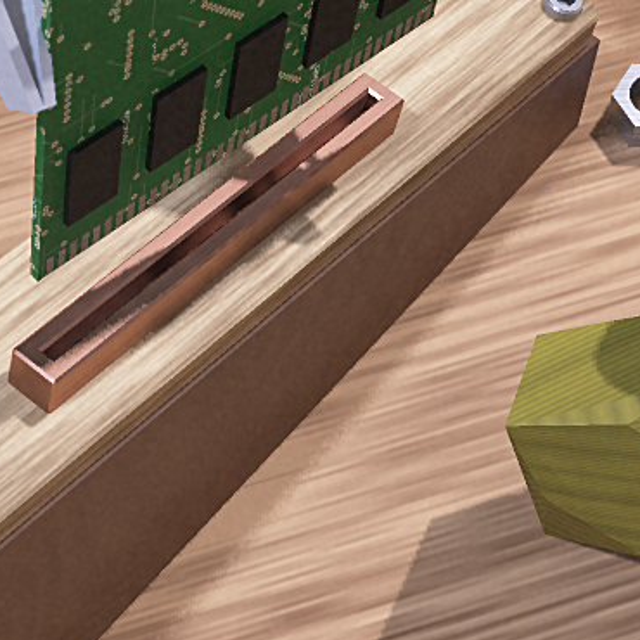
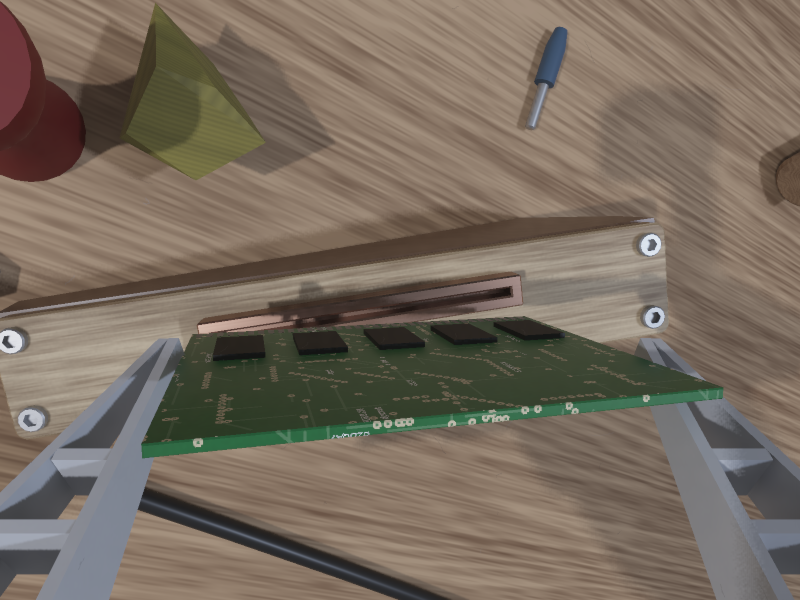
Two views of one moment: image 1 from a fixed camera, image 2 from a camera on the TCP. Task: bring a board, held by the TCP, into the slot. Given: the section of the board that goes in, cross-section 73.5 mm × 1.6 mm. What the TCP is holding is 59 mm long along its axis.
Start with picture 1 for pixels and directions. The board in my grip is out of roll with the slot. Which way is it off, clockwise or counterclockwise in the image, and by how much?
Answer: Clockwise, by 8°.
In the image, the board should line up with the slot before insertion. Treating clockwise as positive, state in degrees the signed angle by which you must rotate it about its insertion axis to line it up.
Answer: -8°
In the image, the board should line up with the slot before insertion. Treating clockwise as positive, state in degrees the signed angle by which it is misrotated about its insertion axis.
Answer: +8°
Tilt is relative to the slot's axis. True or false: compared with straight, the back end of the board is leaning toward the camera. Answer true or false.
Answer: true
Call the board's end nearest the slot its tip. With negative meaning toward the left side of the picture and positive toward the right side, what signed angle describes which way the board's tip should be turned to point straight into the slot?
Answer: -3°
